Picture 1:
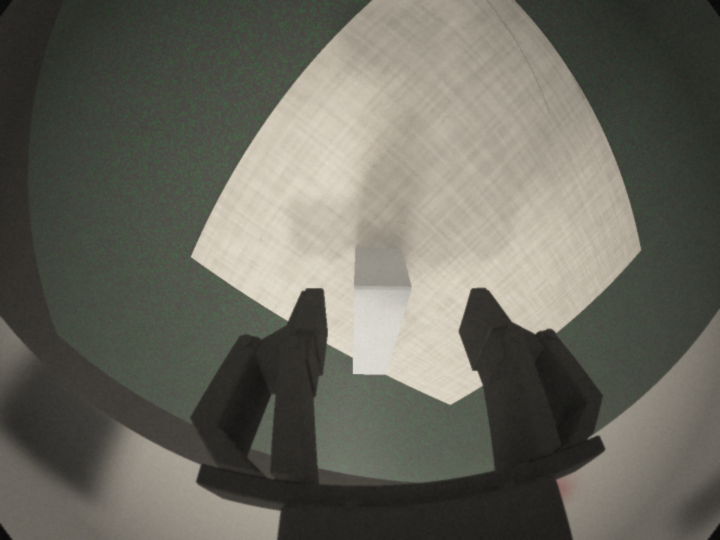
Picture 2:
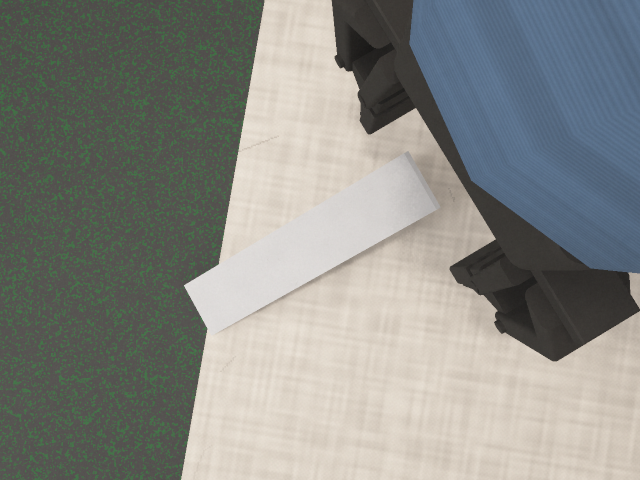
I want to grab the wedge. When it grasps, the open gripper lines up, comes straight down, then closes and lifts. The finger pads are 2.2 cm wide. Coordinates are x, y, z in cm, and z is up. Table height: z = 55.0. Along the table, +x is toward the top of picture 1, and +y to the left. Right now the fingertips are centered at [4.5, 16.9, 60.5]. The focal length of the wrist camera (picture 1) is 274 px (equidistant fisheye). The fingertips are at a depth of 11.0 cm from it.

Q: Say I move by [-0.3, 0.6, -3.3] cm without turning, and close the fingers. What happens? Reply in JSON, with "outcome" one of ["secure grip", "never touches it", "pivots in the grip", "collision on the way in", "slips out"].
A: {"outcome": "secure grip"}

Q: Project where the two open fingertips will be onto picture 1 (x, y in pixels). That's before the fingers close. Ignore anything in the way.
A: [321, 274] and [433, 274]

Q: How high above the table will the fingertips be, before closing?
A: 2.2 cm
